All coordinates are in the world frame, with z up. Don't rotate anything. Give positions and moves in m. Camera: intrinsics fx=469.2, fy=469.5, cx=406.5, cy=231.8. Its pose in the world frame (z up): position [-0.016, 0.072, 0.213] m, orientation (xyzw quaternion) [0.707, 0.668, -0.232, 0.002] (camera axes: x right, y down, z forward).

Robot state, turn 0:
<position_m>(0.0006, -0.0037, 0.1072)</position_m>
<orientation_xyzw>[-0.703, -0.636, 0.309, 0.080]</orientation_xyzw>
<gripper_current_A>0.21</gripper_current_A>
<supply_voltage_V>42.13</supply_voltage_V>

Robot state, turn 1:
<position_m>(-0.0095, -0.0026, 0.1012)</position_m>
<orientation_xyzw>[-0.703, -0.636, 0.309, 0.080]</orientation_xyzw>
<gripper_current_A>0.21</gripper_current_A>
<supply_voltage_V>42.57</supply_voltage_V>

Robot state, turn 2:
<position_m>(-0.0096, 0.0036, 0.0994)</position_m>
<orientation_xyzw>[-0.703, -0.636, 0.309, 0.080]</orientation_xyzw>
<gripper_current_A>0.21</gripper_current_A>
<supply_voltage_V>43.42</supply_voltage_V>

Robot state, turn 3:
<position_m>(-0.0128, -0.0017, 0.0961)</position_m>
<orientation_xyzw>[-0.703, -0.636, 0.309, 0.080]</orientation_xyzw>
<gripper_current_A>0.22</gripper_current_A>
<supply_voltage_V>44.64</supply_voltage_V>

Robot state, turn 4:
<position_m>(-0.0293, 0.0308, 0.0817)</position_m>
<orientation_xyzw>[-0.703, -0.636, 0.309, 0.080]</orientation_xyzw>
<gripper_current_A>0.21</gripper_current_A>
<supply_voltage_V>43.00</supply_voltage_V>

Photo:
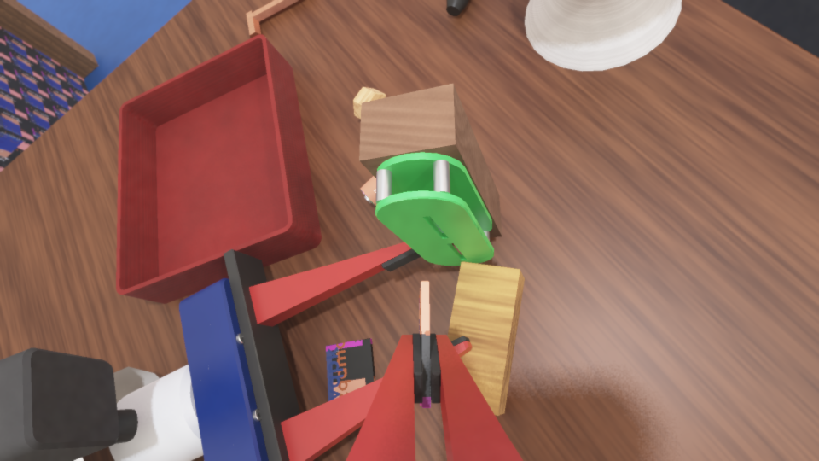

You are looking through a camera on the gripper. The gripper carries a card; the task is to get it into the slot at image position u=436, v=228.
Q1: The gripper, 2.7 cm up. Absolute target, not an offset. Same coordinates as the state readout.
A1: (-0.0293, 0.0308, 0.1087)
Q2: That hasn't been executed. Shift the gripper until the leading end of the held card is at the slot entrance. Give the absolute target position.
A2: (-0.0556, 0.0293, 0.0610)
